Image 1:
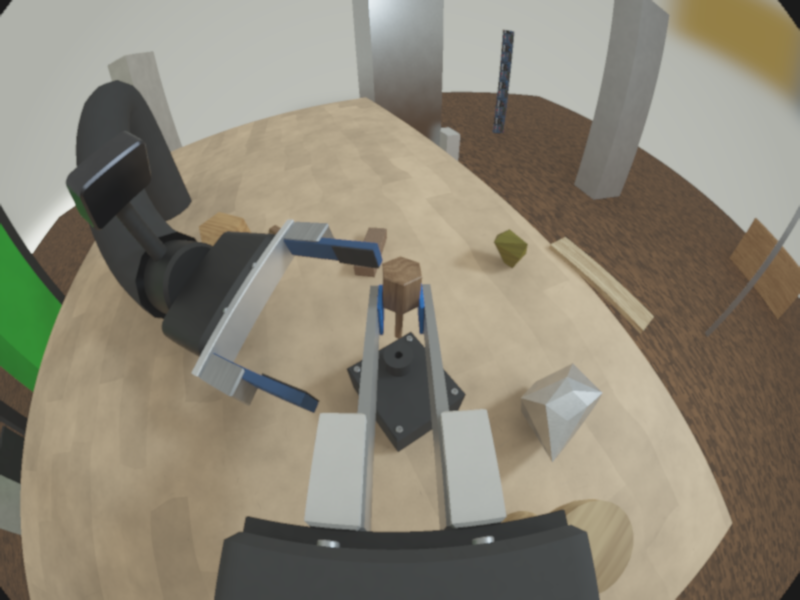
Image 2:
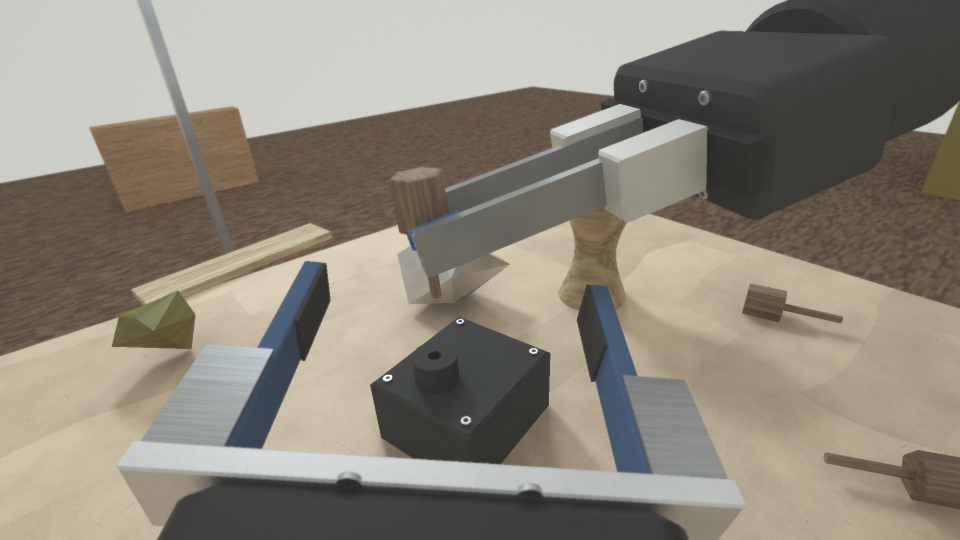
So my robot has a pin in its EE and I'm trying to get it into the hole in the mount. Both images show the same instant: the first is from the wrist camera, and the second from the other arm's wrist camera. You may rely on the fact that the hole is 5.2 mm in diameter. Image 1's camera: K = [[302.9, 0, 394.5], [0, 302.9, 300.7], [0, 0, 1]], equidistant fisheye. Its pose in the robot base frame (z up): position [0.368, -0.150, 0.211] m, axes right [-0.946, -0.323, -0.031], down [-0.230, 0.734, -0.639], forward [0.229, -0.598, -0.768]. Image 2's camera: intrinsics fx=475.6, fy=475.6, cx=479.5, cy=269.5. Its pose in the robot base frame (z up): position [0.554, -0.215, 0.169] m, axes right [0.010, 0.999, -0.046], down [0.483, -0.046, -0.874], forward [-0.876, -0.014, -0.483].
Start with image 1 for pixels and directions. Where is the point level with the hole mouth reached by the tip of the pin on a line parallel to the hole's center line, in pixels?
[399, 359]
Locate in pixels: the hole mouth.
[398, 354]
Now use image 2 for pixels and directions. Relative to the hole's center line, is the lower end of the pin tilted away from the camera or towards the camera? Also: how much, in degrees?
Towards, 2.7°
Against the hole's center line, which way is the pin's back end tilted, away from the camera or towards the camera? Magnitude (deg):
Away, 2.7°
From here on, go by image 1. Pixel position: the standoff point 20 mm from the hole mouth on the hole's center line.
[397, 337]
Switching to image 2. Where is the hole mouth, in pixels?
[434, 355]
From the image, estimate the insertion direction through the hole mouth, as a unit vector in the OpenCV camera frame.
[0.05, 0.87, 0.48]
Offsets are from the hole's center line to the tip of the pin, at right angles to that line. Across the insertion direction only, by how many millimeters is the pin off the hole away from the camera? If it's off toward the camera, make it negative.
+1.1 mm
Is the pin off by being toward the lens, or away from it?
Away from the lens, 1.1 mm.
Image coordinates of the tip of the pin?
[436, 296]
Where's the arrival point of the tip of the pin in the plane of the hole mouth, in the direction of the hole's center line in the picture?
[442, 352]
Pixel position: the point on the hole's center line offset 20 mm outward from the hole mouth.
[429, 314]
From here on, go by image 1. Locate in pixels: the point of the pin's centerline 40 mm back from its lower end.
[401, 282]
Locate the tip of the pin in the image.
[398, 335]
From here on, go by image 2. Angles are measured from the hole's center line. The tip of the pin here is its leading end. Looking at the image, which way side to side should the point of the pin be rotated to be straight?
Left
